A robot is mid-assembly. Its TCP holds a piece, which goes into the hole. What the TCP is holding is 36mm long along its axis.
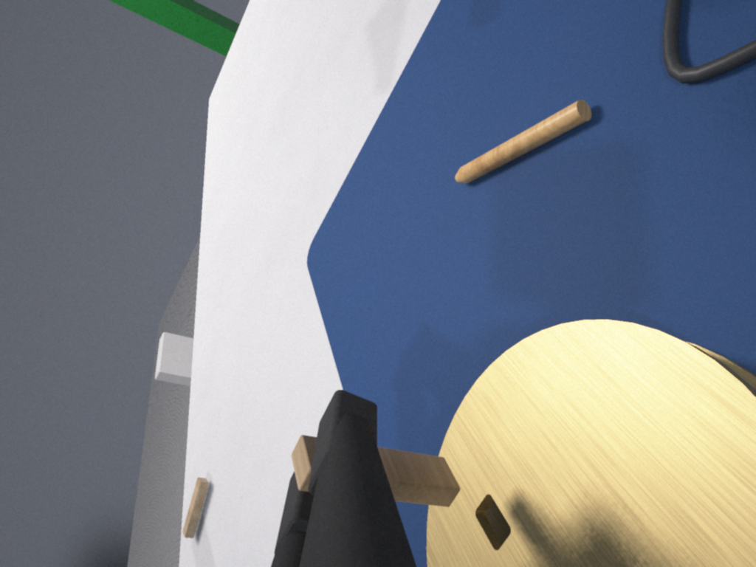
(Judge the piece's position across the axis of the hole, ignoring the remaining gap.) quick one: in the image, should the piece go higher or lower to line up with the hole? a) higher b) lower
b
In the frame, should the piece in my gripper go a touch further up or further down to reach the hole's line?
down
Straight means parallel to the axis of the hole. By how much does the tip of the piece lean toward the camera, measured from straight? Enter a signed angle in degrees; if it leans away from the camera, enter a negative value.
2°
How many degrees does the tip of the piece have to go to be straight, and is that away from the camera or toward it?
2°, away from the camera
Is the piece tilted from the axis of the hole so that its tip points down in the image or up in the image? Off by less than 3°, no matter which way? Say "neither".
neither
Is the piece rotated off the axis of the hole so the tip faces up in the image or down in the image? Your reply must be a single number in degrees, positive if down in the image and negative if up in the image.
0
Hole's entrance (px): (492, 521)
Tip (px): (446, 481)
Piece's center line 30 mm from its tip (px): (326, 465)
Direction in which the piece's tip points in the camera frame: [0.86, 0.27, 0.44]
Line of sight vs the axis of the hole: 47°
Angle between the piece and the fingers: 72°
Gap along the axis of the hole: 15 mm
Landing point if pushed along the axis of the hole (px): (495, 488)
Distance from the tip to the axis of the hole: 7 mm
